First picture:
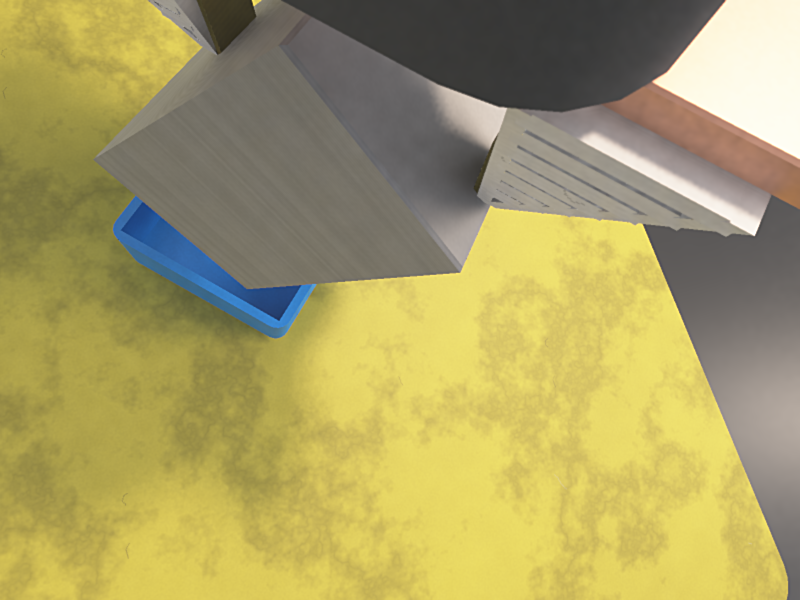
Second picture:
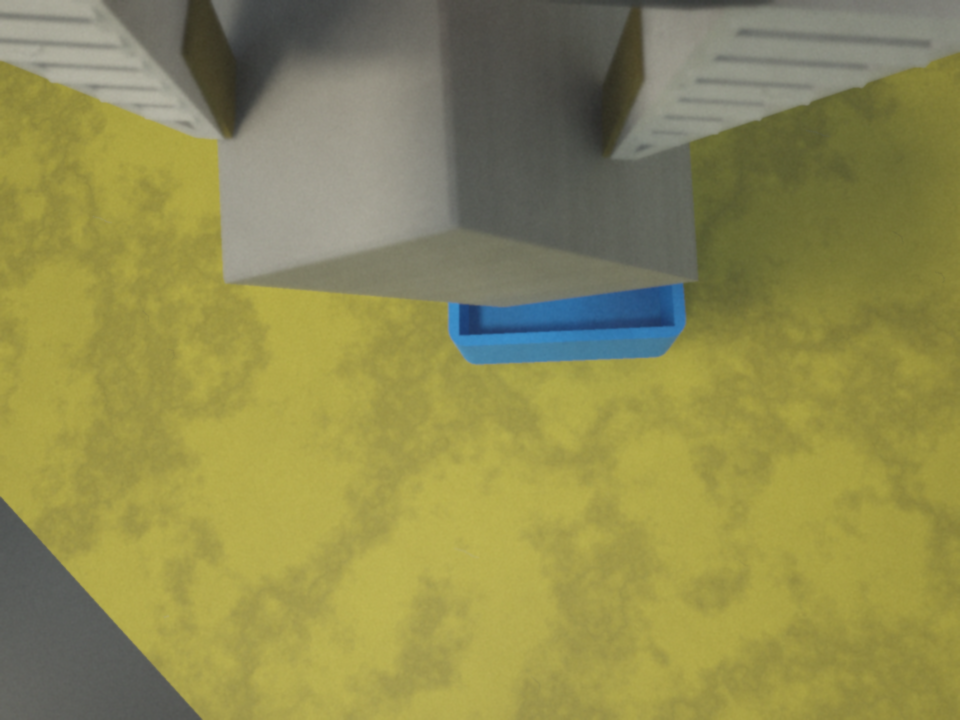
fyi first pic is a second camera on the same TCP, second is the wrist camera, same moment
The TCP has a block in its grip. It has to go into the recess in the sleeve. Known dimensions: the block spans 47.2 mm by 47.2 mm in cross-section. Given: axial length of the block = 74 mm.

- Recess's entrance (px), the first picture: x=249, y=206
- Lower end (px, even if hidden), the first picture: x=228, y=166
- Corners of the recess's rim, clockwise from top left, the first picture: x=222, y=99, x=363, y=186, x=279, y=321, x=120, y=230
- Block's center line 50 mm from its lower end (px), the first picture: x=351, y=117
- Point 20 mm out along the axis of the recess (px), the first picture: x=247, y=180
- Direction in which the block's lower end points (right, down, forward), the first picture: [-0.73, 0.03, 0.68]
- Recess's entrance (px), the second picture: x=560, y=230
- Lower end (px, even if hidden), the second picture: x=586, y=187
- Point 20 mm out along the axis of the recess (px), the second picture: x=560, y=195
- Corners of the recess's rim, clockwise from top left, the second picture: x=456, y=142, x=659, y=127, x=674, y=326, x=459, y=335
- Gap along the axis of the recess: 0.0227 m
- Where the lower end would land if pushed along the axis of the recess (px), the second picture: x=583, y=227
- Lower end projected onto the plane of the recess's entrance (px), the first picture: x=233, y=198
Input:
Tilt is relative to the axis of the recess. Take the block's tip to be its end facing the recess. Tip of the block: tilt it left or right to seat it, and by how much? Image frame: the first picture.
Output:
Right by 31°
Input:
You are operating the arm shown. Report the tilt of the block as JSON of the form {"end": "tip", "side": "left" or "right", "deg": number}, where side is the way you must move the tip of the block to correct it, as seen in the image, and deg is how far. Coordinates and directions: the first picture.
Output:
{"end": "tip", "side": "right", "deg": 31}
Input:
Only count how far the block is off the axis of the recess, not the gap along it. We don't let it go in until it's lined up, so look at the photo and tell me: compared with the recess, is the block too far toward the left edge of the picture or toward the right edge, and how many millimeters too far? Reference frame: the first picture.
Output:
Toward the left edge, 4.6 mm
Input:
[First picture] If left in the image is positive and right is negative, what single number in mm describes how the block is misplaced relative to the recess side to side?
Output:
+4.6 mm
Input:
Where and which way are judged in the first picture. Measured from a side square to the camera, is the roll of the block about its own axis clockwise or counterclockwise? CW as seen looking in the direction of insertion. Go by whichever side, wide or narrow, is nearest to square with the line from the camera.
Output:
Counterclockwise
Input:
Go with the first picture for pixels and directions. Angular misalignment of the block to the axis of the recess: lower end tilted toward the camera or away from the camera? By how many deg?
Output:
Away, 14°
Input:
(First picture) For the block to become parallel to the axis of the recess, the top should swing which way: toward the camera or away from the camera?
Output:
Away
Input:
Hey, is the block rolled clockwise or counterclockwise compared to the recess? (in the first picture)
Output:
Clockwise
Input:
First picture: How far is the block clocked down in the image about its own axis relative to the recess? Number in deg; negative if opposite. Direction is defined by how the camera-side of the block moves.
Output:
-2
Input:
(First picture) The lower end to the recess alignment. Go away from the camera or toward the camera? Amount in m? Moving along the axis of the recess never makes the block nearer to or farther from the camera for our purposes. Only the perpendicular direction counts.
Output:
Toward, 0.0032 m
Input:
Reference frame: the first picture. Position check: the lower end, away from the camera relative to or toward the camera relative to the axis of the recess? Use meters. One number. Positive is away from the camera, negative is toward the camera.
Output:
+0.0032
